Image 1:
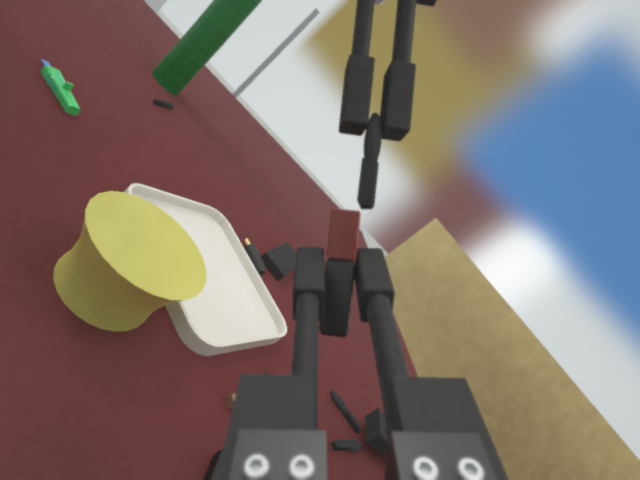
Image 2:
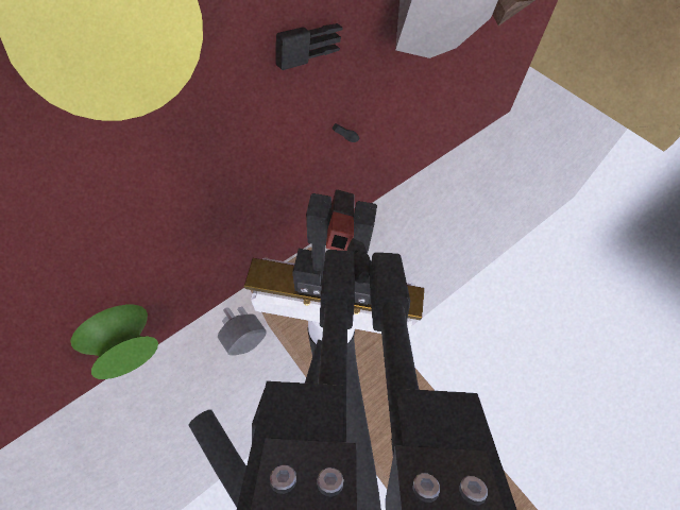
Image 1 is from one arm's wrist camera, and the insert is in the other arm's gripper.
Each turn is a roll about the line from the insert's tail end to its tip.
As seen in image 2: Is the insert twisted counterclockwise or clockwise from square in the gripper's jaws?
Clockwise
